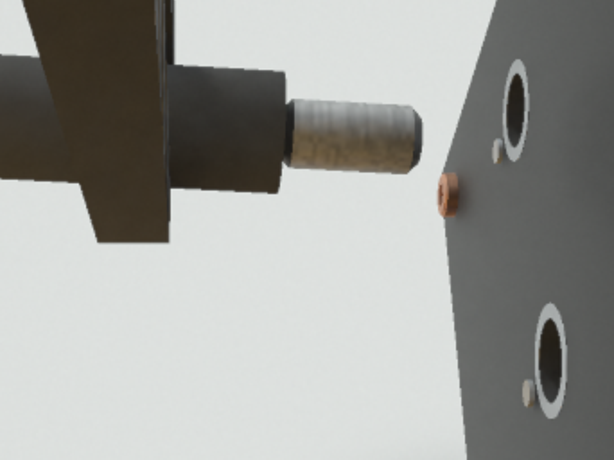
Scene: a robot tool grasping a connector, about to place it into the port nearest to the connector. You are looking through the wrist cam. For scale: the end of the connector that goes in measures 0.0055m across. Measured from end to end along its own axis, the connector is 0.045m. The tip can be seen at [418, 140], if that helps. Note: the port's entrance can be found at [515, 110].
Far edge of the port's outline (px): [506, 110]
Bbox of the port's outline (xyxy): [506, 73, 525, 147]
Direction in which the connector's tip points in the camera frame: [1.00, 0.05, 0.05]
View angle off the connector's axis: 79 degrees

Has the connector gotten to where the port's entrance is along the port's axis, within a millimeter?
No
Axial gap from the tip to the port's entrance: 7.8 mm
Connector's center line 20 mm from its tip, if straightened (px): [166, 134]
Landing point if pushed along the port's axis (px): [515, 142]

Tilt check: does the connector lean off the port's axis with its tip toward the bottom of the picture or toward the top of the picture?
Down

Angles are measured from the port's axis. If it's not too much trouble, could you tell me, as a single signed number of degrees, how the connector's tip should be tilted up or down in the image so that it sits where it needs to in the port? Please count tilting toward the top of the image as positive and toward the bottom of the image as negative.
+2°

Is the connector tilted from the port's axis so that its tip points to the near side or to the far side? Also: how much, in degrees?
Far side, 1 degree
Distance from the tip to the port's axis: 2.6 mm
